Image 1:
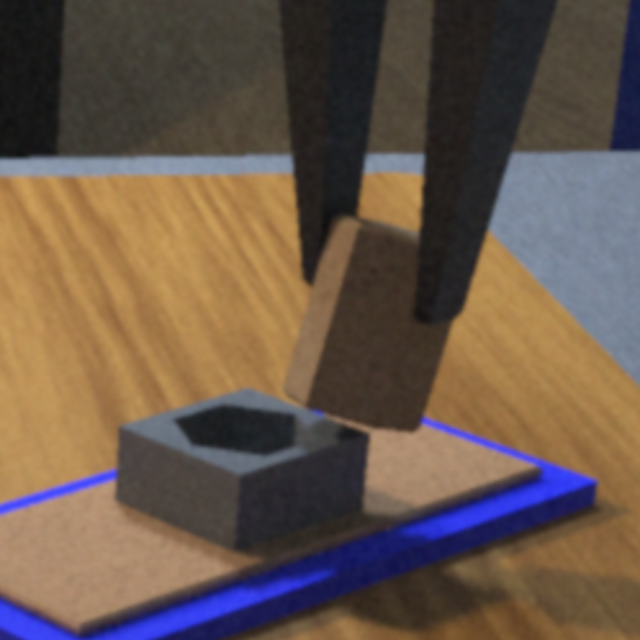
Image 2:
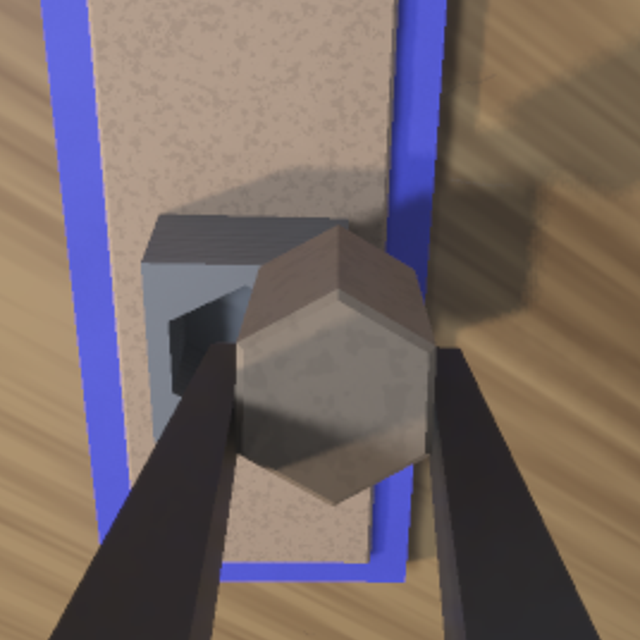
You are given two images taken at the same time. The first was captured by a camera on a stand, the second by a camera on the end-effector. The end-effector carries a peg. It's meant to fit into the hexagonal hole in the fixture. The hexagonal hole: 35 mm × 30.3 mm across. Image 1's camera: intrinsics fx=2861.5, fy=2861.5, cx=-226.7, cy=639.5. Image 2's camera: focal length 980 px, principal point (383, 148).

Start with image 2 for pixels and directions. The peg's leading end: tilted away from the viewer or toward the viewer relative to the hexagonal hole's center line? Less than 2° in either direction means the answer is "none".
away
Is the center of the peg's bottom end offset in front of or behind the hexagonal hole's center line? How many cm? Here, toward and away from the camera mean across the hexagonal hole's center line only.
in front, 1.74 cm
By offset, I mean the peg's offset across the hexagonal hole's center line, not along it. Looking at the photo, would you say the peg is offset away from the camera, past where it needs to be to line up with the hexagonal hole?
No
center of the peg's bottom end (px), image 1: (349, 414)
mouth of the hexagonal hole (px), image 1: (244, 429)
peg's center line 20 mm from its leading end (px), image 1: (374, 331)
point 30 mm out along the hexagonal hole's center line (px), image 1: (254, 308)
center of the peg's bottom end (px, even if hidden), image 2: (336, 309)
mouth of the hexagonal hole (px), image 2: (246, 359)
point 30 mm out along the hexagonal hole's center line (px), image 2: (229, 467)
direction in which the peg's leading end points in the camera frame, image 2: [-0.05, -0.14, 0.99]
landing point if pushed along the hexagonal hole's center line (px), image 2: (336, 293)
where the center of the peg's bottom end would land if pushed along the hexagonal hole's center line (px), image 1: (346, 436)
